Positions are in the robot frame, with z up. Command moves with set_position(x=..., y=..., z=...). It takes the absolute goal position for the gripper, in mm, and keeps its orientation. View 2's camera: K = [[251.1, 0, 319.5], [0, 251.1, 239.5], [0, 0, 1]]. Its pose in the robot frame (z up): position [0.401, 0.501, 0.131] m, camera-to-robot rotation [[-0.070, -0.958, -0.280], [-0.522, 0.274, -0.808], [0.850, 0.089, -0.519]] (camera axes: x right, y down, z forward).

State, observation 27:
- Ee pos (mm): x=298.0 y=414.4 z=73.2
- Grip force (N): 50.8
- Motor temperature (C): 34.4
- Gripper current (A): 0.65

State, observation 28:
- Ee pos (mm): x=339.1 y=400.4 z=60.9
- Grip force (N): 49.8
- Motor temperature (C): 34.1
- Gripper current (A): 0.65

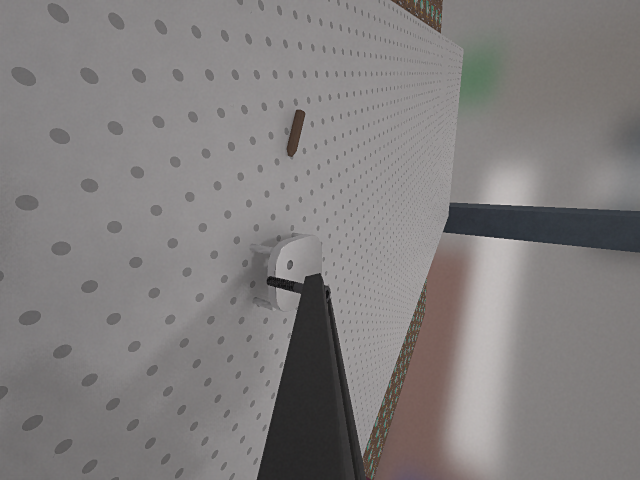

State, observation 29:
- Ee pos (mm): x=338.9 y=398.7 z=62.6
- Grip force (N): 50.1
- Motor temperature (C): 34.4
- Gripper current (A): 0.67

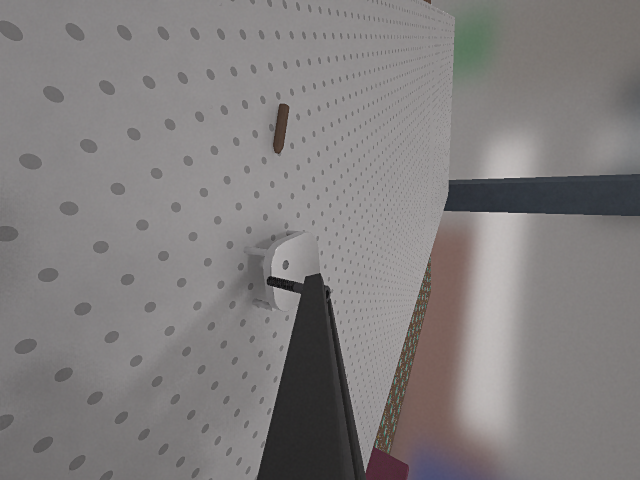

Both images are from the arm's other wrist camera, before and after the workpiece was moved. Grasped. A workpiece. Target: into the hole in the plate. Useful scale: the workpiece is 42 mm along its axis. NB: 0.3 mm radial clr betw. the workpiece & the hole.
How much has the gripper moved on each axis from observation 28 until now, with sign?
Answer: x=-0.2 y=-1.7 z=1.7
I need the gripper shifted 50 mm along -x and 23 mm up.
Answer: set_position(x=288.9, y=398.7, z=85.6)
